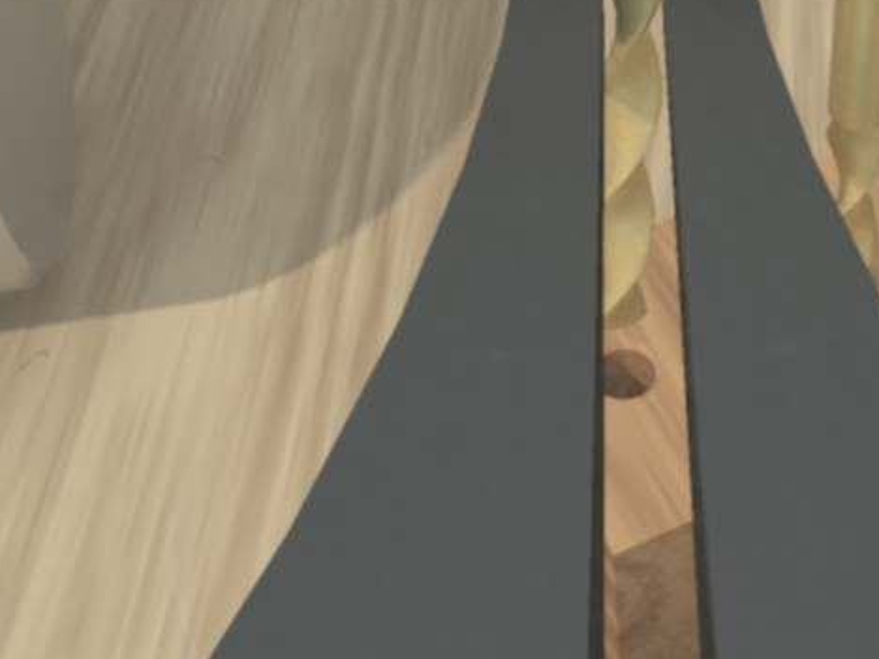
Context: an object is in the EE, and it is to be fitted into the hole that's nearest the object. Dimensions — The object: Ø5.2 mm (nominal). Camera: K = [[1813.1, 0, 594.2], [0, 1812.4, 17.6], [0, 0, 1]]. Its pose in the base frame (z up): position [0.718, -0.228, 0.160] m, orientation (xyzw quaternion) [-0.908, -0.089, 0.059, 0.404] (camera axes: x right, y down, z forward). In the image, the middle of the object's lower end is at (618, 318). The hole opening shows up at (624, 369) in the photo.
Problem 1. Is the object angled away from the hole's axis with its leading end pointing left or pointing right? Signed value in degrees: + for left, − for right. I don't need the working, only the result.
3

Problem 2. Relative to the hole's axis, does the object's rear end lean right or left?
Right

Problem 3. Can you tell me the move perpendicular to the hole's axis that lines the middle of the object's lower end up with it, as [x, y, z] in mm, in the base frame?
[-0.3, 2.7, 0.0]

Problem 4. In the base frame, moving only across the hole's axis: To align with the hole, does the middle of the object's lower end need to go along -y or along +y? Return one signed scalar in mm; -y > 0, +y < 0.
-2.7

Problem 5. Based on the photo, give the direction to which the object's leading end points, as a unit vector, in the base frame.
[-0.04, -0.10, -0.99]

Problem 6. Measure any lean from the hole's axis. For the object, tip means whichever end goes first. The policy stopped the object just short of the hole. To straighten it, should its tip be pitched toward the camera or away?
Its tip should be pitched away from the camera.

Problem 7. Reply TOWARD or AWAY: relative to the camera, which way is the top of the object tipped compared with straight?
AWAY

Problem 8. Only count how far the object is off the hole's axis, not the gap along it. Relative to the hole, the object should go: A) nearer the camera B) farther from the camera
B

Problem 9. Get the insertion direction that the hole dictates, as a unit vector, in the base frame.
[0.00, 0.00, -1.00]
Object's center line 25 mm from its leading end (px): (628, 83)
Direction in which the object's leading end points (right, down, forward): [-0.02, 0.80, 0.60]
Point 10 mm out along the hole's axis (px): (621, 296)
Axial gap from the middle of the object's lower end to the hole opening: 10.5 mm
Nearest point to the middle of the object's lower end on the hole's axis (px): (621, 293)
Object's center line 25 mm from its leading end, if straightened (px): (609, 103)
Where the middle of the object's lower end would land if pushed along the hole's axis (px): (621, 394)
